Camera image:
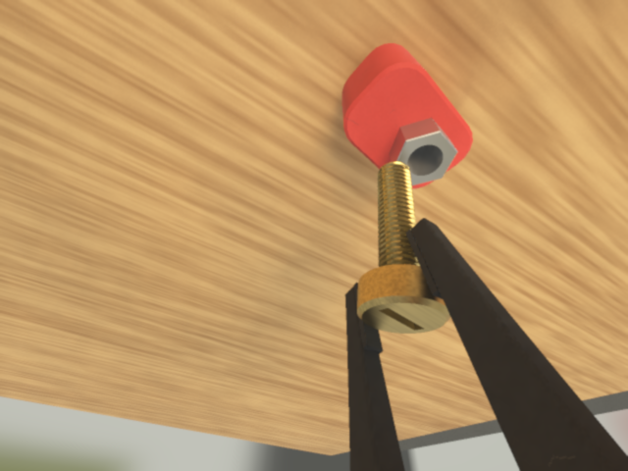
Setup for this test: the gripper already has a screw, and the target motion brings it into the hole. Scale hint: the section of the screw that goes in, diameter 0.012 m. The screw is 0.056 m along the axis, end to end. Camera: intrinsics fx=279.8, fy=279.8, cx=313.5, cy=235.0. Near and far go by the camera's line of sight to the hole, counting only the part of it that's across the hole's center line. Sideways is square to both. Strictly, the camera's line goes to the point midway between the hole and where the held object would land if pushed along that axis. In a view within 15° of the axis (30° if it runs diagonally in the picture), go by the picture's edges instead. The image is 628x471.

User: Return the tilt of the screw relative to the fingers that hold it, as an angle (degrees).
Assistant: 17 degrees
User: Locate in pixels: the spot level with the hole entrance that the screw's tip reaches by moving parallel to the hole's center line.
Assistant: [391, 166]
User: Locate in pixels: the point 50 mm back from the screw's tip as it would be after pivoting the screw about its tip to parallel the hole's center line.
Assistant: [426, 282]
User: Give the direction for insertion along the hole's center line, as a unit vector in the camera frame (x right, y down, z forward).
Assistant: [0.05, -0.69, 0.72]
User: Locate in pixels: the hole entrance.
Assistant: [425, 160]
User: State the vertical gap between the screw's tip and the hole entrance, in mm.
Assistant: 5.2 mm
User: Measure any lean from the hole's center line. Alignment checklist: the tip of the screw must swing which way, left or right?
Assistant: left
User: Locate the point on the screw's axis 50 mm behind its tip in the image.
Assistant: [401, 298]
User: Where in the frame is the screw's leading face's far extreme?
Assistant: [398, 184]
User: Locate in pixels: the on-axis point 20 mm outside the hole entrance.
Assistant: [439, 191]
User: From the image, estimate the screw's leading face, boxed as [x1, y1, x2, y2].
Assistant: [377, 160, 409, 185]
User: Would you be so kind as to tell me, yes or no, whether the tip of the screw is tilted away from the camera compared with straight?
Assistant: No
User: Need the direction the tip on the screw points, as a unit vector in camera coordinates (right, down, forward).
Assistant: [0.13, -0.80, 0.59]
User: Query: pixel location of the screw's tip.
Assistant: [393, 173]
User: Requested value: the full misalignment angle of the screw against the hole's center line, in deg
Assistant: 11 degrees
